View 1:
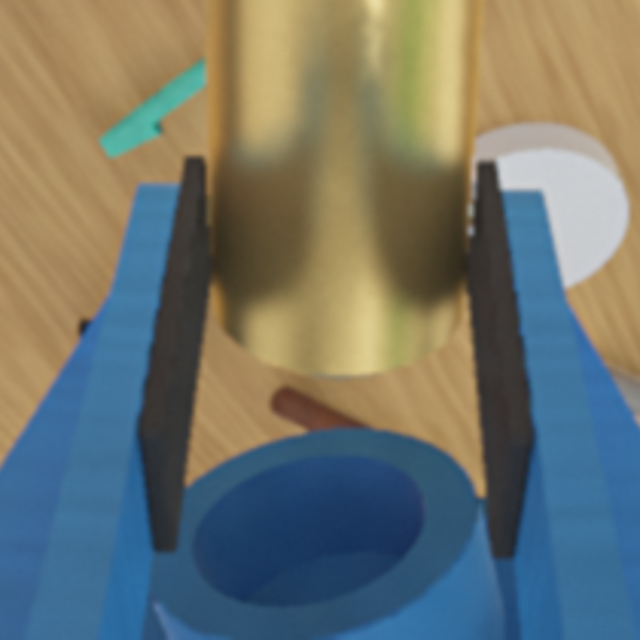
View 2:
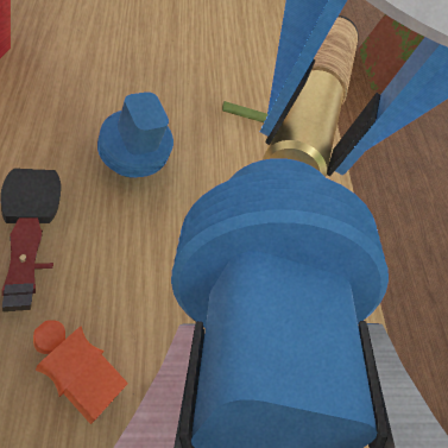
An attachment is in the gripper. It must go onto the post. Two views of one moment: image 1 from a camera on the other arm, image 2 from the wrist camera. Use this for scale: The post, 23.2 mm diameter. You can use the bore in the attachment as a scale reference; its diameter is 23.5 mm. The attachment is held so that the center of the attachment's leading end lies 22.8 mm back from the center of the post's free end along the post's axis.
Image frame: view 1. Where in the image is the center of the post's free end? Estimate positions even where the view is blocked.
(338, 317)
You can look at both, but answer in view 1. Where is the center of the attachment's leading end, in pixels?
(307, 526)
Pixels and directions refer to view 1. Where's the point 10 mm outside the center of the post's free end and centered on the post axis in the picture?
(336, 399)
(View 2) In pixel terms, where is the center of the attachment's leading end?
(277, 201)
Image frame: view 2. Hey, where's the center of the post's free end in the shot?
(293, 171)
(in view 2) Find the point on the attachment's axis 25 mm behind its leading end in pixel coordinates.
(279, 271)
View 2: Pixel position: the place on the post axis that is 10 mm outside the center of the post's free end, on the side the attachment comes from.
(287, 189)
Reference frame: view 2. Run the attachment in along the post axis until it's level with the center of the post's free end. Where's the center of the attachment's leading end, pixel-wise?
(292, 158)
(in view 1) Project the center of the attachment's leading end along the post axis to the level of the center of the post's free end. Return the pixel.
(308, 346)
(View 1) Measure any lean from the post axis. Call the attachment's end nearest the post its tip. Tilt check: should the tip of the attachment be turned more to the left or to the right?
right
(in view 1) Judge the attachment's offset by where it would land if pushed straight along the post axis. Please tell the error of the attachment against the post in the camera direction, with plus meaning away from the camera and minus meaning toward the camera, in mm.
-4.8 mm
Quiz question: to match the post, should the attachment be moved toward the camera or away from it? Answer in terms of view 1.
Away from it
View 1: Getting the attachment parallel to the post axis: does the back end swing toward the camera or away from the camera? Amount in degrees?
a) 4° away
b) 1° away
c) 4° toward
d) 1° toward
a
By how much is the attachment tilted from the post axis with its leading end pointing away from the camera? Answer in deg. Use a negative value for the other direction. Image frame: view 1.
+4
